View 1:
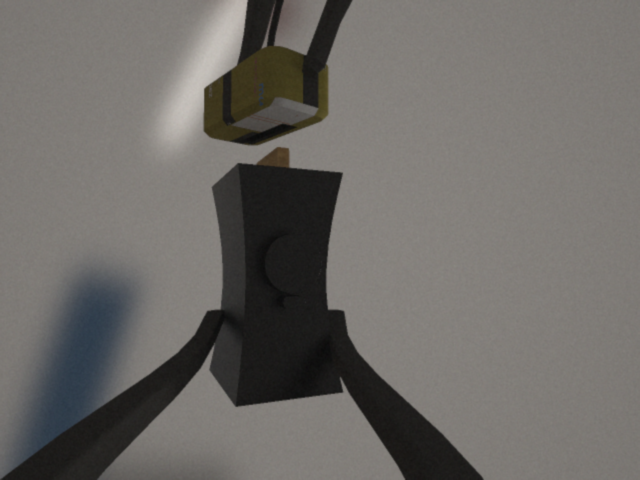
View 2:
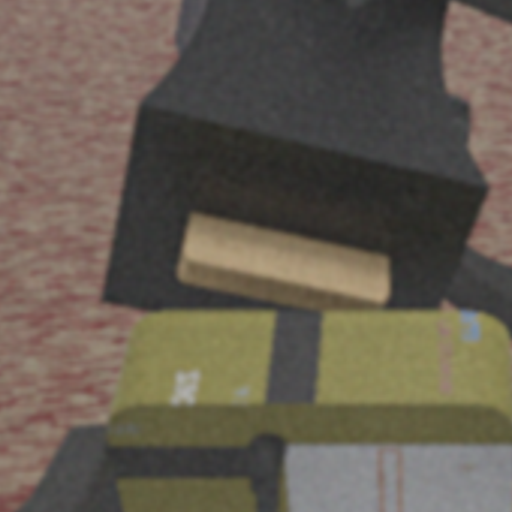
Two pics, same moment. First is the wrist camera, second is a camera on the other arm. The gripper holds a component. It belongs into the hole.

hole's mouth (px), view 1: (266, 134)
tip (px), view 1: (271, 155)
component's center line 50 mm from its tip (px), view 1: (270, 303)
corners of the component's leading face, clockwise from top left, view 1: (256, 162), (277, 146), (288, 148), (266, 163)
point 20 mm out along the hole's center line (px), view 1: (266, 193)
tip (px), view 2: (283, 291)
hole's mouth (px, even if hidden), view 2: (280, 343)
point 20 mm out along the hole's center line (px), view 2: (293, 236)
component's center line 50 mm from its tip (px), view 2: (309, 71)
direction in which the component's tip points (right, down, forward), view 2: [0.00, 0.64, -0.77]
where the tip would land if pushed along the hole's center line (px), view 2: (278, 330)
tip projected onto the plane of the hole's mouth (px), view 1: (271, 136)

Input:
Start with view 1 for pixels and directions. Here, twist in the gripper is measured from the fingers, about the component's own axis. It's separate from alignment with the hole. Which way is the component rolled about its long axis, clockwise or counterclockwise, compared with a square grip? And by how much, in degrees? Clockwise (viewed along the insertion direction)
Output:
clockwise, 22°

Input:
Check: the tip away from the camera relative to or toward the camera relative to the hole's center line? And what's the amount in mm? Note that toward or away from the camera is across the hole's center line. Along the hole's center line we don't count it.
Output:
away, 1.3 mm

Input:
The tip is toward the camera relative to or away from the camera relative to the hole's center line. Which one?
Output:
away

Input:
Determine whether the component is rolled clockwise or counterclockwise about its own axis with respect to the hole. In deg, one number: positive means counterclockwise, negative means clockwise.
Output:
17

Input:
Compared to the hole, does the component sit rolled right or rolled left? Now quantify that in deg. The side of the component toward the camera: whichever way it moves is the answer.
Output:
left, 17°
